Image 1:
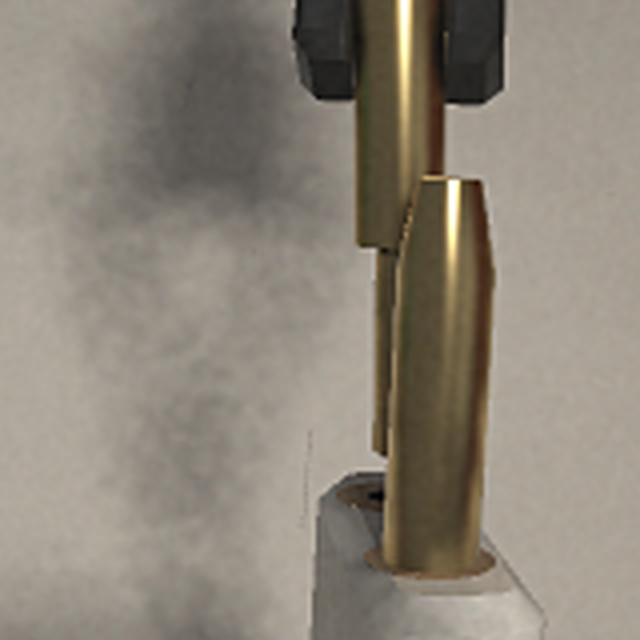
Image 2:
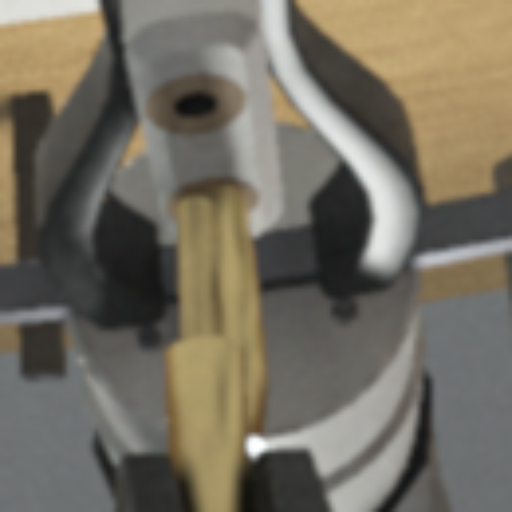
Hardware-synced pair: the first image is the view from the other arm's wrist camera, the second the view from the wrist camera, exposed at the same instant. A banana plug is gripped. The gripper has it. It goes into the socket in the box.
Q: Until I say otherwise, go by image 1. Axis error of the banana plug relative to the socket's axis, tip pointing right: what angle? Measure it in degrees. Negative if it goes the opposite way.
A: +2
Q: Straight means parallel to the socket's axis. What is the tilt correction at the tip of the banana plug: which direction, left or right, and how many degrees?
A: Left, 2°
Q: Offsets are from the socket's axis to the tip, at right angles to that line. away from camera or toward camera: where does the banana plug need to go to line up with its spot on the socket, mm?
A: away from camera, 9.0 mm
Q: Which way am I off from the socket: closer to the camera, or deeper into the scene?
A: Closer to the camera.
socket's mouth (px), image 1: [393, 497]
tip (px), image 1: [396, 455]
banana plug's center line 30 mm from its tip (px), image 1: [400, 100]
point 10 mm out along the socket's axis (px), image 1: [399, 390]
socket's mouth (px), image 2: [195, 104]
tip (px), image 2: [194, 203]
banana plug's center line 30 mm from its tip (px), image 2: [209, 465]
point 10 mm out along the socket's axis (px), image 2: [204, 185]
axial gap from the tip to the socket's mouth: 6.2 mm
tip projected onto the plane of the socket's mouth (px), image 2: [189, 155]
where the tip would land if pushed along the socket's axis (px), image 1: [392, 524]
